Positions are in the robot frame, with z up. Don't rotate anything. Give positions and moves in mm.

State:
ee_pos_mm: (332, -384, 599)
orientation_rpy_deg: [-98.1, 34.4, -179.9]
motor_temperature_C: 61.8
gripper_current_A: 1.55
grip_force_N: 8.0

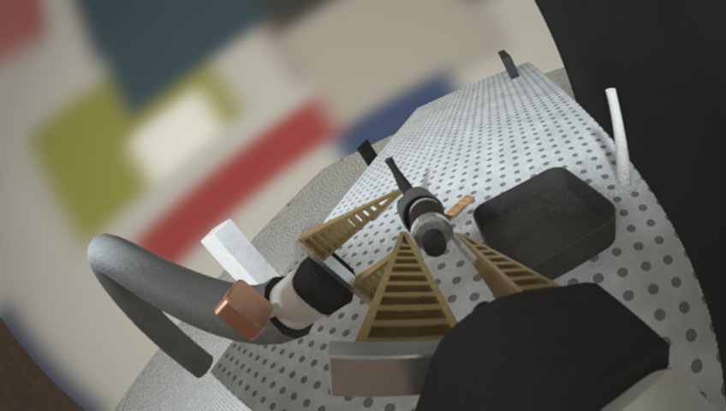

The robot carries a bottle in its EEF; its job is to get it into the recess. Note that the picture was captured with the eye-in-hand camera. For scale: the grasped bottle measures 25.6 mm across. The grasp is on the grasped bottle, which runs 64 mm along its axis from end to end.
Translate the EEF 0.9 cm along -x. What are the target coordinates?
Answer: (323, -384, 599)

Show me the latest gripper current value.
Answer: 1.55 A
